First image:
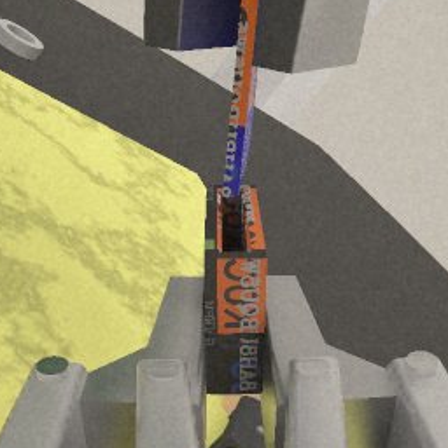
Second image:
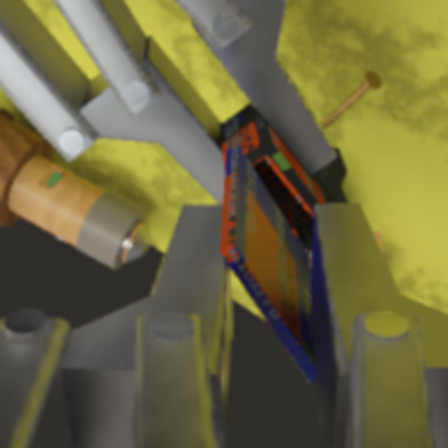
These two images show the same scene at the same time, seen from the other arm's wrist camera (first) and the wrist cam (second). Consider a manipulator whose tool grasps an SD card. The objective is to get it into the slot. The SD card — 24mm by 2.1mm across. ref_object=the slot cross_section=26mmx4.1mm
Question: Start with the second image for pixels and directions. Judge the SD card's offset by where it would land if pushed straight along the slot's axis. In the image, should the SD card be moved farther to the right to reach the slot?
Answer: Yes
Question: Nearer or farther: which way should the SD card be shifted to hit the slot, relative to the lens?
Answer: Farther
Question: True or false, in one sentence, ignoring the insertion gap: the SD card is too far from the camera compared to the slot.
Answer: False, it is not too far from the camera.
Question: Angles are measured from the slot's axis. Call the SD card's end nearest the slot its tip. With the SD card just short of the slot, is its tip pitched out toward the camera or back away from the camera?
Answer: Out toward the camera
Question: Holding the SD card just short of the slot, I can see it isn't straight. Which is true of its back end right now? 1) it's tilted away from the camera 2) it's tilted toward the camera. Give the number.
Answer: 1
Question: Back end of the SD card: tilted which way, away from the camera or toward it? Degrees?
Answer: Away from the camera, 3.3°
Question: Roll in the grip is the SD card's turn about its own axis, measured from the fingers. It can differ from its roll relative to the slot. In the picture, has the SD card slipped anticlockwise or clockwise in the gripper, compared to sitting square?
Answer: anticlockwise
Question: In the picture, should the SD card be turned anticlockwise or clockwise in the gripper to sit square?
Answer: clockwise
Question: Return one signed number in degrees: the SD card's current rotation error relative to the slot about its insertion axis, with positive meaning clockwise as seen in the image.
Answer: 6.8
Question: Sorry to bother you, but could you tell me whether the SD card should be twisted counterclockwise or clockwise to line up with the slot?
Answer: Counterclockwise
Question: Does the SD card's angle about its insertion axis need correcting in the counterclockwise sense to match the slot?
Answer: Yes.
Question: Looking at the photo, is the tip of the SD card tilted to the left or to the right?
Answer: To the right.
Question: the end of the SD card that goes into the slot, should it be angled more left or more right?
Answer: left
